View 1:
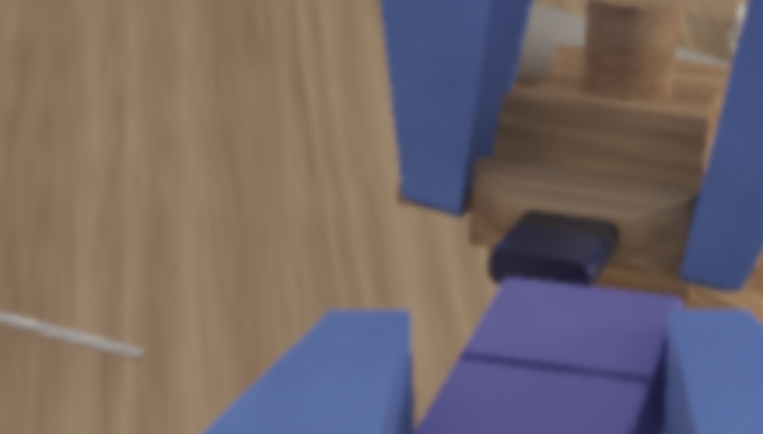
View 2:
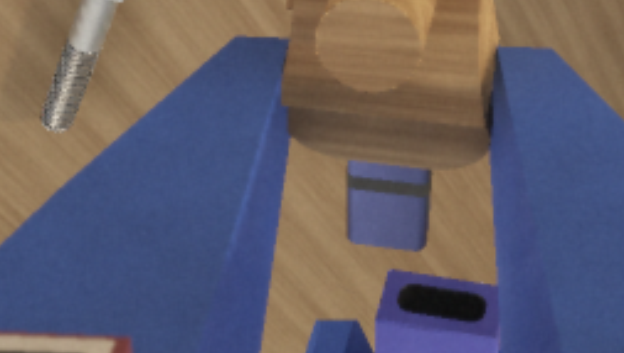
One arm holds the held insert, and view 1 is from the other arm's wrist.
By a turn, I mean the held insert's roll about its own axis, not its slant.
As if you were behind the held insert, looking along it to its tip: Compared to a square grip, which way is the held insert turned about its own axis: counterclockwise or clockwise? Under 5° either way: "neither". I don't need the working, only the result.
Clockwise
